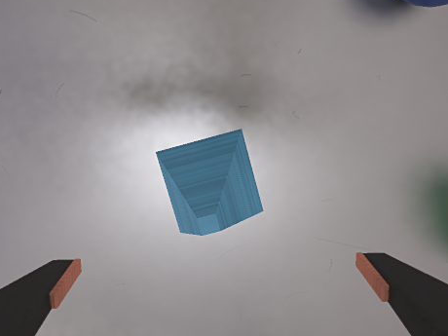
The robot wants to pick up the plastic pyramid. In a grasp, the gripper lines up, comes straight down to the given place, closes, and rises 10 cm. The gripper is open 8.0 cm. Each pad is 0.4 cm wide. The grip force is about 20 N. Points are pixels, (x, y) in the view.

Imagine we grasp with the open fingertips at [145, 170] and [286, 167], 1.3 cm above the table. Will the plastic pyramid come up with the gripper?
Yes.
